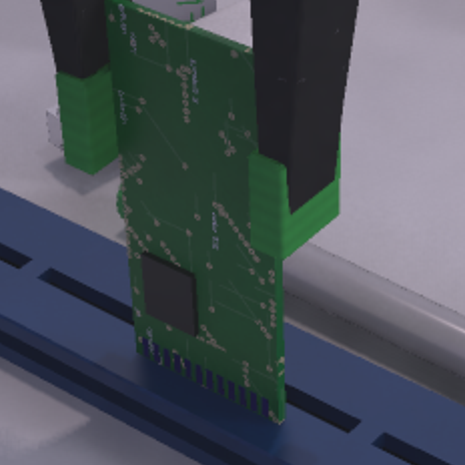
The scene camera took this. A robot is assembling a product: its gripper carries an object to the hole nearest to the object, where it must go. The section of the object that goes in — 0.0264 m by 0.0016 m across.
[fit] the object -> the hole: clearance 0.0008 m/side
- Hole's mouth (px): (276, 387)
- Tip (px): (209, 385)
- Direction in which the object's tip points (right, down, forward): [0.08, 0.70, 0.71]
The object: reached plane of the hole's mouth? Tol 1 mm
Yes
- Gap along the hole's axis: 0.2 mm
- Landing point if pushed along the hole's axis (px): (209, 386)
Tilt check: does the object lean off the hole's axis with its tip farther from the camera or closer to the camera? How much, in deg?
0°
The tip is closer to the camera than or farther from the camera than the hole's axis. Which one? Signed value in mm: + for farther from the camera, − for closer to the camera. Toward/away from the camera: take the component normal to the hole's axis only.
0.9
